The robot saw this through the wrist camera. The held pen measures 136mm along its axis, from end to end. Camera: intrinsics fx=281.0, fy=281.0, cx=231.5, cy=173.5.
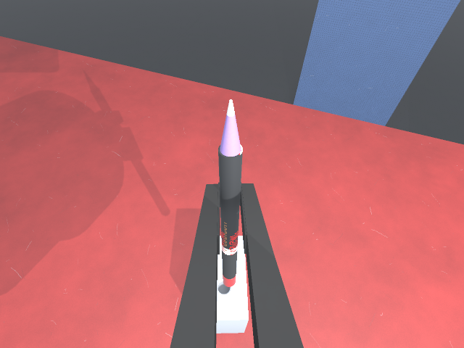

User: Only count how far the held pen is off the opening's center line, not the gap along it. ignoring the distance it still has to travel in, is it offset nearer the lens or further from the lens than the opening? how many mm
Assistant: nearer the lens, 8 mm
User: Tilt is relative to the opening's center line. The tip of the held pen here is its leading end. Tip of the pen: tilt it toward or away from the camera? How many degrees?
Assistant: Away, 3°
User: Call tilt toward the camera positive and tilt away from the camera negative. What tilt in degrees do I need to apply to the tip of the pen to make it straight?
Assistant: -3°
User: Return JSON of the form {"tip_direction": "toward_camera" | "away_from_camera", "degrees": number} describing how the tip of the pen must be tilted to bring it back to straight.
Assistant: {"tip_direction": "away_from_camera", "degrees": 3}
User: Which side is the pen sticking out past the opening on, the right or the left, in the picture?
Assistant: right
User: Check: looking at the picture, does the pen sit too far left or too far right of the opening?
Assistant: Too far right
